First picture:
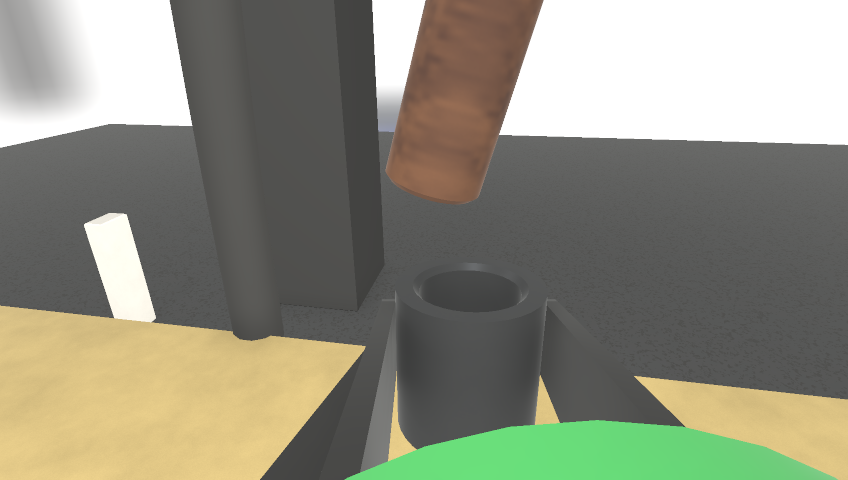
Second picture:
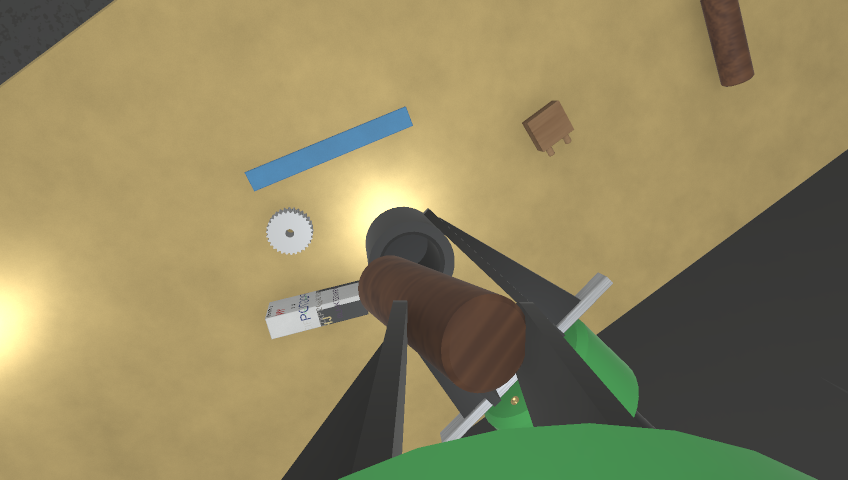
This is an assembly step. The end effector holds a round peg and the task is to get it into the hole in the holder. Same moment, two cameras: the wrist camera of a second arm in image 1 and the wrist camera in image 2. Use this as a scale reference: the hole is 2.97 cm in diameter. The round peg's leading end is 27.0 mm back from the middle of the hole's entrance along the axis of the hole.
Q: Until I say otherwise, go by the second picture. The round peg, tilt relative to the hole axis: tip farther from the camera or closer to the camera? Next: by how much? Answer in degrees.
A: 2 degrees farther
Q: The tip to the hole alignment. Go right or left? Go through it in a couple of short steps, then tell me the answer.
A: Tip at (387, 285), hole at (412, 264)
Gap along the axis ≈ 27.0 mm
Pushed straight in, it lands at (383, 268)
Its miss has a component of 28.8 px left
Scale that way ≈ 1.99 px/mm
Offset = 28.8 / 1.99 = 14.5 mm
Answer: right
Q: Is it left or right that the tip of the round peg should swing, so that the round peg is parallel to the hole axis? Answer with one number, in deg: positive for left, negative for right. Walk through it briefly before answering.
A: Tip at (387, 285)
50 mm back along its center line: (433, 312)
If it were straight, that would be at (399, 333)
The difference has a component of 39.2 px right
At about 2.92 px/mm, that's 39.2 / 2.92 = 13.4 mm
Its rear end leans asin(13.4 / 50) = 16° that way, so its tip points left
Answer: -16
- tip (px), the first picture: (431, 186)
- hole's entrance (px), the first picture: (470, 284)
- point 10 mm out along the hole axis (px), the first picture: (471, 252)
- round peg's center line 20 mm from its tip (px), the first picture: (450, 118)
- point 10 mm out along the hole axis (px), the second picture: (415, 269)
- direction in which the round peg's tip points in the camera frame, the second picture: [-0.39, -0.10, 0.92]
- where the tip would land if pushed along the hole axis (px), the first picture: (430, 271)
